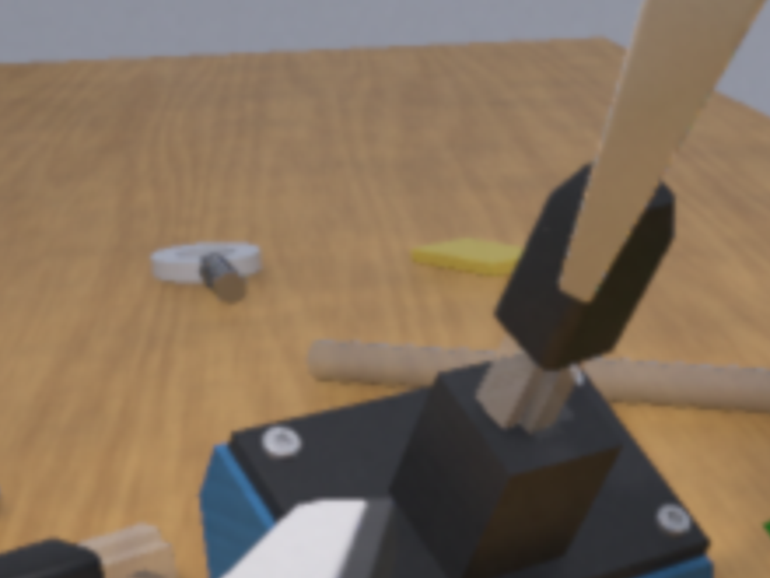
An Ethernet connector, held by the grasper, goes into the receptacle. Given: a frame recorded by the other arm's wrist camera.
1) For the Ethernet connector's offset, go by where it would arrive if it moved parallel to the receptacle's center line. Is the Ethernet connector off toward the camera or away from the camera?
toward the camera

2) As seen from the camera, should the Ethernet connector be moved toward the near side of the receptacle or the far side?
far

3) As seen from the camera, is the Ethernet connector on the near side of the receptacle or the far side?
near

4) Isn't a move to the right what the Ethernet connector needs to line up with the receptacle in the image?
Yes

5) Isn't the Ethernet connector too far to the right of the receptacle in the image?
No

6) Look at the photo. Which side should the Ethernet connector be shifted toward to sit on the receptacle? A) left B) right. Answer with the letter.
B

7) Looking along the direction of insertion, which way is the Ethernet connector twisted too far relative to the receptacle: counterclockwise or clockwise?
counterclockwise
